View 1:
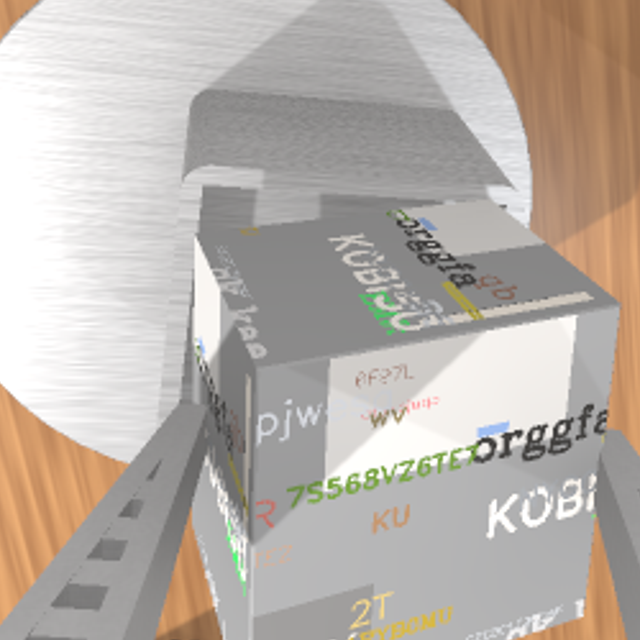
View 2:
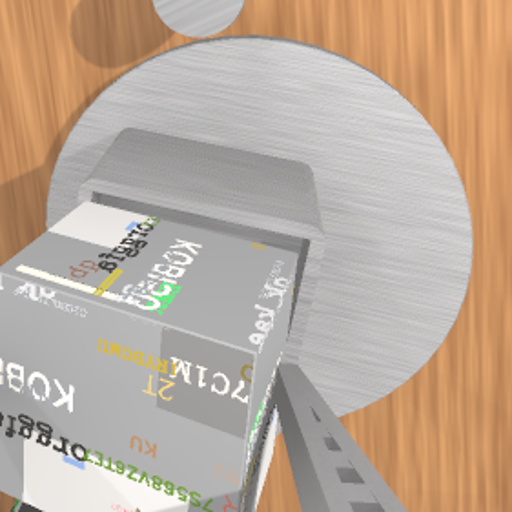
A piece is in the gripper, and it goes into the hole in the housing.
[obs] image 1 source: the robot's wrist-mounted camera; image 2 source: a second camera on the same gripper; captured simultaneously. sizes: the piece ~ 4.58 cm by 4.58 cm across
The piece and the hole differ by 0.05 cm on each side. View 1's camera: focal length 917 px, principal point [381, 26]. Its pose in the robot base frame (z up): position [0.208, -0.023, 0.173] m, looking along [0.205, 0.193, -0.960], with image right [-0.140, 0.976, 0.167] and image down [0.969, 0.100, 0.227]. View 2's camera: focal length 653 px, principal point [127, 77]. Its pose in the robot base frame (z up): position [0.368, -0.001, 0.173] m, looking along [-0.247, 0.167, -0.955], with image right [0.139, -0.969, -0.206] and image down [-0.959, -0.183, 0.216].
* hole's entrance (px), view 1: [339, 334]
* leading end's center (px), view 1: [344, 355]
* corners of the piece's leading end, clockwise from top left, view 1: [194, 232], [489, 197], [468, 455], [191, 521]
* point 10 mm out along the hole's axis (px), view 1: [347, 372]
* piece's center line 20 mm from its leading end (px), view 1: [396, 437]
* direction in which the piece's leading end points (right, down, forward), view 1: [-0.38, -0.22, 0.90]
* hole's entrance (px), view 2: [181, 311]
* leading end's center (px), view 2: [177, 323]
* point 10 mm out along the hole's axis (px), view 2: [174, 338]
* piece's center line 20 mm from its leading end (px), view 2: [140, 380]
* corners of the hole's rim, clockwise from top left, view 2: [92, 191], [311, 239], [267, 427], [67, 373]
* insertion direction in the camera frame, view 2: [0.21, -0.22, 0.95]
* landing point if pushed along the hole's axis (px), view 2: [180, 309]
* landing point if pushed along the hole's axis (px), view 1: [340, 336]

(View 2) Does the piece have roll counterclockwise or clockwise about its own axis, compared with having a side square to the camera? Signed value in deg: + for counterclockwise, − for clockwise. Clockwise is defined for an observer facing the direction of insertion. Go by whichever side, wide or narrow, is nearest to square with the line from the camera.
24

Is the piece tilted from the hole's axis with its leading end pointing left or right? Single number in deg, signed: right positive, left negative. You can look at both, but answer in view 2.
12

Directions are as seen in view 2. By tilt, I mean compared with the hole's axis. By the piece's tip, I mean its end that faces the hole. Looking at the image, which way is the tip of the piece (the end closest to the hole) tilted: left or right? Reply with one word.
right

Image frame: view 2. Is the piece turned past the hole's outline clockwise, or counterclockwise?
counterclockwise

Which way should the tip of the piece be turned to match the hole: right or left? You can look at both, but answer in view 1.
Right
